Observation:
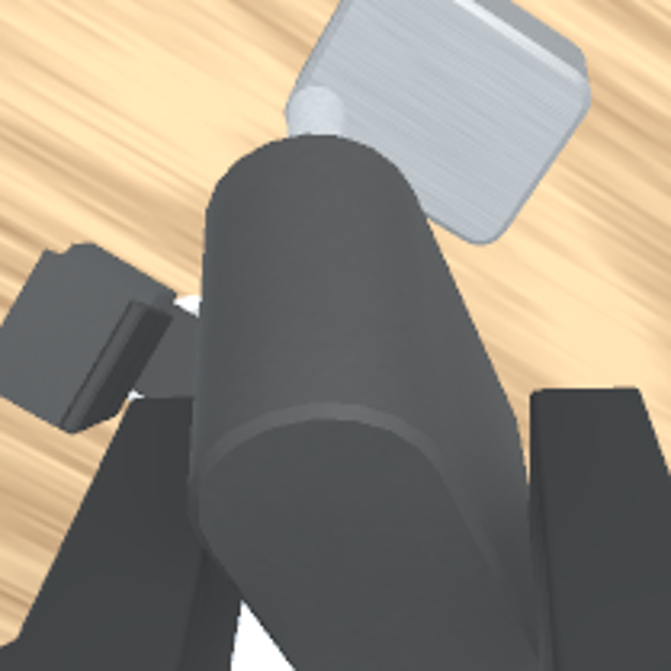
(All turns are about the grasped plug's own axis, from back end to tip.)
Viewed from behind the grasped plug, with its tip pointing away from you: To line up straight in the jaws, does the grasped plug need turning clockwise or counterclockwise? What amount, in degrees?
Clockwise, 19°

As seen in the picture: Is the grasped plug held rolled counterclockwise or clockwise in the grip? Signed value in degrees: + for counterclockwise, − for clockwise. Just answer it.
19

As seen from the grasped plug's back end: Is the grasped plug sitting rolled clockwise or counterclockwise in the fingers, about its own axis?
Counterclockwise
